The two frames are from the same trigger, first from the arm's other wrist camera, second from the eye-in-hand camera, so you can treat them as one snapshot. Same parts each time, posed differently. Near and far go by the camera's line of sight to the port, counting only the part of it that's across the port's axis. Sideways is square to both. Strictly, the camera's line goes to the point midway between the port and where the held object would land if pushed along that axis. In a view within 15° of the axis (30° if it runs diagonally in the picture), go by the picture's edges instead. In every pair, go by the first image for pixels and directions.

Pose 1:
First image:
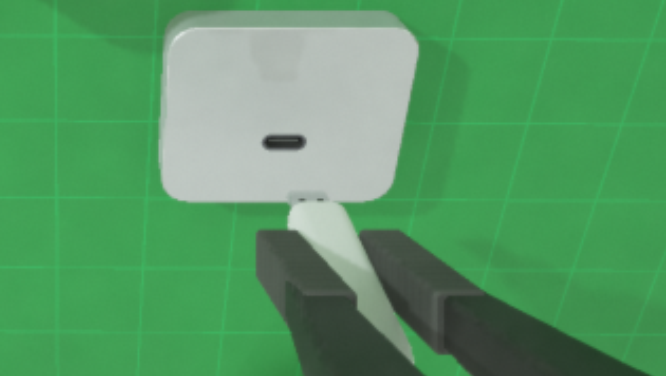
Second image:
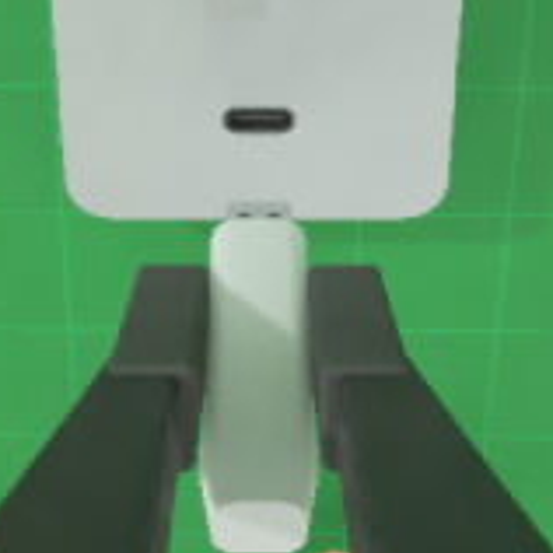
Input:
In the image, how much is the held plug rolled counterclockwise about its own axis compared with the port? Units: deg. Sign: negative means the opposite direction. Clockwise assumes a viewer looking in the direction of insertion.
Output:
0
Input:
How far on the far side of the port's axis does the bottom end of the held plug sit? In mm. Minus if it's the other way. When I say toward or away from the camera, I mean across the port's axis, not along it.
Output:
0
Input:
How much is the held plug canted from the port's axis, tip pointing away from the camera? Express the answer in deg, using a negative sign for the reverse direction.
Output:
0

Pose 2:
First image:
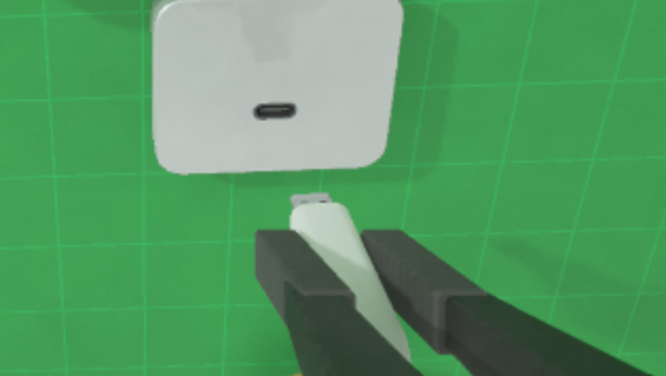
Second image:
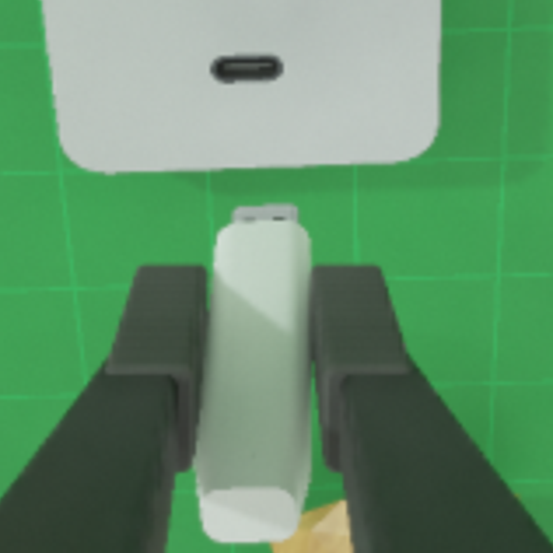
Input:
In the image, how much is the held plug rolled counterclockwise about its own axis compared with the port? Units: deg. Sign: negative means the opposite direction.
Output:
3
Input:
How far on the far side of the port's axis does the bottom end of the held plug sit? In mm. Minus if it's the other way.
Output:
7
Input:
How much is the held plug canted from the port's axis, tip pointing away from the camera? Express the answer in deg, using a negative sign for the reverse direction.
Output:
3

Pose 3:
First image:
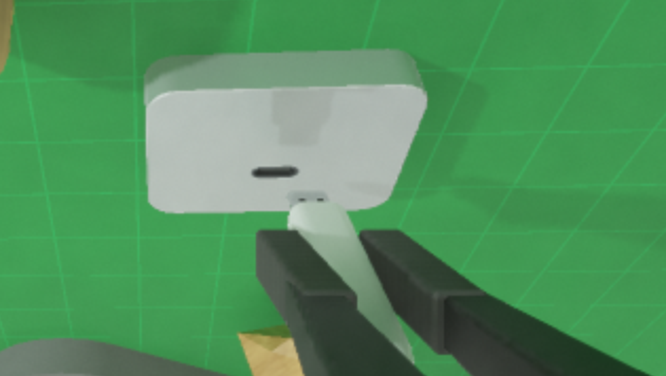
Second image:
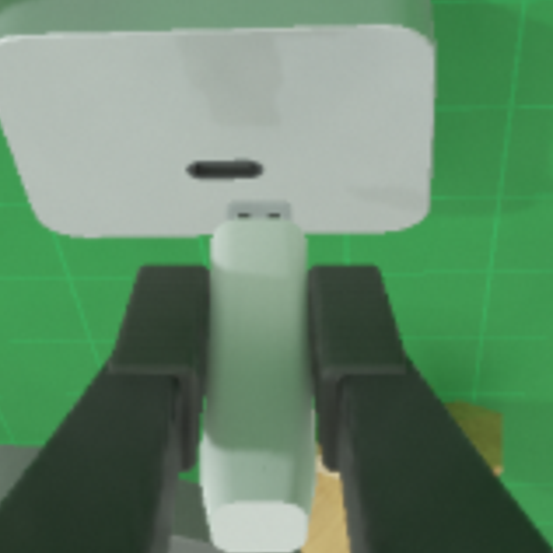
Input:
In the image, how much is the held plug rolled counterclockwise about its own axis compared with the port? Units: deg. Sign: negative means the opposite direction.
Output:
-4
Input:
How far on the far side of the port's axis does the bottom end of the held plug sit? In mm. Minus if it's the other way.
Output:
-2
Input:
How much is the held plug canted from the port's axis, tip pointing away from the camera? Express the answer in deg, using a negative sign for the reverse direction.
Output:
20
